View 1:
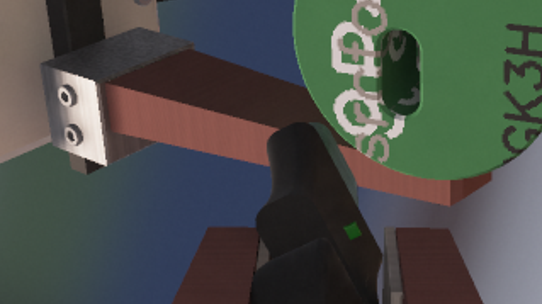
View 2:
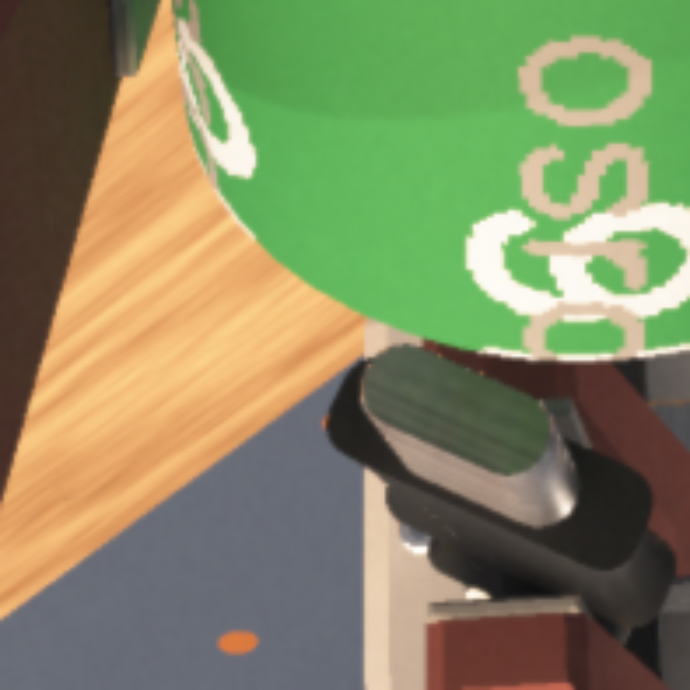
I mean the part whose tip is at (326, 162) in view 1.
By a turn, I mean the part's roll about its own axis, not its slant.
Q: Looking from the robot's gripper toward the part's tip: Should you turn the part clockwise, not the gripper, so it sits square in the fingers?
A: Yes
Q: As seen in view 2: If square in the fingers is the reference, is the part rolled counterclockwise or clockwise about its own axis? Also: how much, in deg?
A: 27° clockwise
